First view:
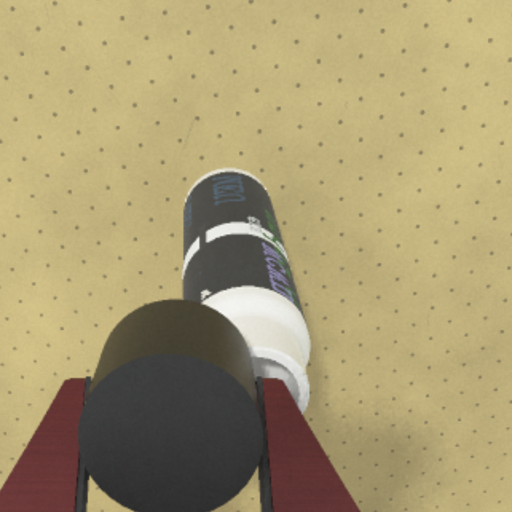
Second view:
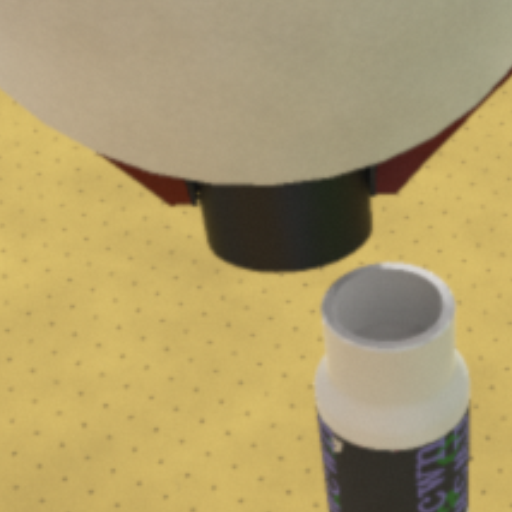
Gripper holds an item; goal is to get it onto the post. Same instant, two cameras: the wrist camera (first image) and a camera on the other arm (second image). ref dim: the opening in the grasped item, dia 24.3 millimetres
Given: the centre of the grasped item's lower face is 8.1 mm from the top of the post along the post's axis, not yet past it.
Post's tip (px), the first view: (252, 396)
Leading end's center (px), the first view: (176, 371)
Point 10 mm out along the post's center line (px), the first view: (256, 426)
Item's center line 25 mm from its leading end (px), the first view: (170, 434)
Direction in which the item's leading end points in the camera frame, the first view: [0.04, -0.35, 0.94]
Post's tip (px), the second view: (388, 304)
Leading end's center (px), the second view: (290, 231)
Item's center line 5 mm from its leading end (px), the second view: (286, 204)
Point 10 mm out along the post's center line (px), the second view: (385, 257)
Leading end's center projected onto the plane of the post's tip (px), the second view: (295, 269)
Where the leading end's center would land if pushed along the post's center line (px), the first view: (176, 348)

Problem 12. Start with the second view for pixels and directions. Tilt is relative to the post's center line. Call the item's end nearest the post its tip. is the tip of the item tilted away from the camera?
no

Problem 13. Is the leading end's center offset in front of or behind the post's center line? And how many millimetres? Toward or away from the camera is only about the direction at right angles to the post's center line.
Behind, 11 mm

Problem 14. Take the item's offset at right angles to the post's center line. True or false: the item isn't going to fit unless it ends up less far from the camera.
True

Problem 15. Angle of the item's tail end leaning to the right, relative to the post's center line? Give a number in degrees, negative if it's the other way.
-1

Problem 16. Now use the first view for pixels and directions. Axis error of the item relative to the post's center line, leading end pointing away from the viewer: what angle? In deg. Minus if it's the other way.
+9

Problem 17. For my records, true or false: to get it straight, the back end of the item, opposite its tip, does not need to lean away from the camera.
False
